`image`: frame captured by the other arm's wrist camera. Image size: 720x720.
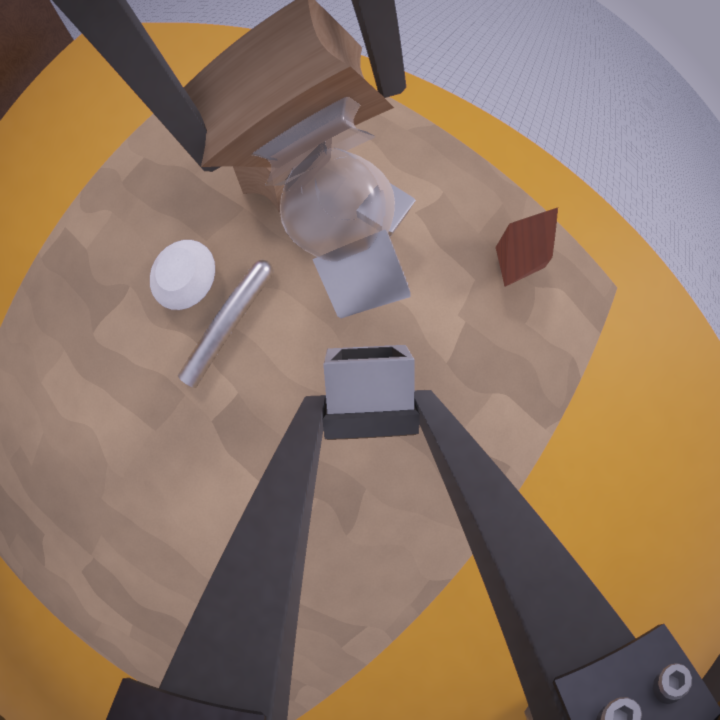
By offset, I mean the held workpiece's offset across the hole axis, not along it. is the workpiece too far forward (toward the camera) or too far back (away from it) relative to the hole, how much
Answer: too far forward, 4.2 mm
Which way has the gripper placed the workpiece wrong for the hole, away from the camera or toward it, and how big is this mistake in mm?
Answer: Toward the camera, 4.2 mm.
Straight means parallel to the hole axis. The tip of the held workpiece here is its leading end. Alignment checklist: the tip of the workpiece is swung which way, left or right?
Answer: right
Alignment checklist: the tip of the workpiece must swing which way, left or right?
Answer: left
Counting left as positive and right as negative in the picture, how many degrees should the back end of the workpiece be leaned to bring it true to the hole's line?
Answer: -20°
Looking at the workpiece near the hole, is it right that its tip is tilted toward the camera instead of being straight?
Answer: No
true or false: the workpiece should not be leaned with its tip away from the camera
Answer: true
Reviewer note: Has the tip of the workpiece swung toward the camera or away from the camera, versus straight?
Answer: The tip has swung 3° away from the camera.
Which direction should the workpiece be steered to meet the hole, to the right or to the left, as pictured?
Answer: It should be steered to the left.
